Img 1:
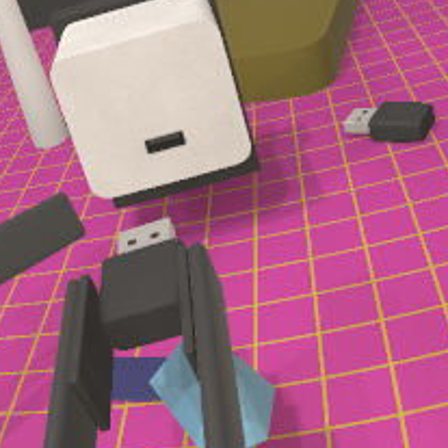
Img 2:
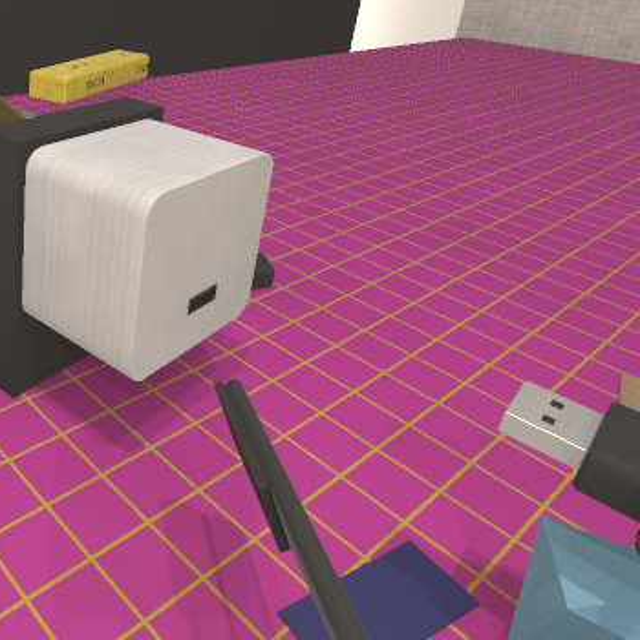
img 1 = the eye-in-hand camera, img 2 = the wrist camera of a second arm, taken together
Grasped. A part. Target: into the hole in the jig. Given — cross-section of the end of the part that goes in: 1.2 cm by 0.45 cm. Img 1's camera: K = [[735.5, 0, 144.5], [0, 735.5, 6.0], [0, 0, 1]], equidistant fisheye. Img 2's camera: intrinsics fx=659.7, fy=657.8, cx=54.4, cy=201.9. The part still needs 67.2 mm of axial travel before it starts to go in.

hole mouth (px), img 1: (165, 142)
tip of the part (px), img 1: (147, 232)
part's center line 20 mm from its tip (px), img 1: (147, 287)
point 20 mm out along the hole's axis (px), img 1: (167, 172)
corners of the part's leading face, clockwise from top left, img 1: (118, 232), (169, 216), (175, 232), (125, 247)
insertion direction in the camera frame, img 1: [-0.01, -0.26, 0.97]
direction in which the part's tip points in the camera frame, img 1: [0.00, -0.28, 0.96]
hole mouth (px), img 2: (202, 299)
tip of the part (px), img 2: (511, 404)
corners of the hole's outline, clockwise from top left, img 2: (189, 299), (217, 283), (214, 298), (187, 315)
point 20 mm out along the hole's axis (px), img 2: (273, 333)
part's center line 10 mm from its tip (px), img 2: (577, 435)
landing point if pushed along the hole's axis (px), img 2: (200, 265)
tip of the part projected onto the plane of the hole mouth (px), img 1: (144, 114)

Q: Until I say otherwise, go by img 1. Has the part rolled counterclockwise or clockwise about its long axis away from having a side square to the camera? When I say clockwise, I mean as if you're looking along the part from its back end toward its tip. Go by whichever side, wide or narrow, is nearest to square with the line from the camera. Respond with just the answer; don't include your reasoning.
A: counterclockwise

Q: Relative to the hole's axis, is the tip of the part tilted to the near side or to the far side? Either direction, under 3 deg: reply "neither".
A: neither

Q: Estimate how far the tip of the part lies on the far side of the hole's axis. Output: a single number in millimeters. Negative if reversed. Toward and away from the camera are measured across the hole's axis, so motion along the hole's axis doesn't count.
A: -10

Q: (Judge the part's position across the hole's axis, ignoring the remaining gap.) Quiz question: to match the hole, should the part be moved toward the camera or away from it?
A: Away from it
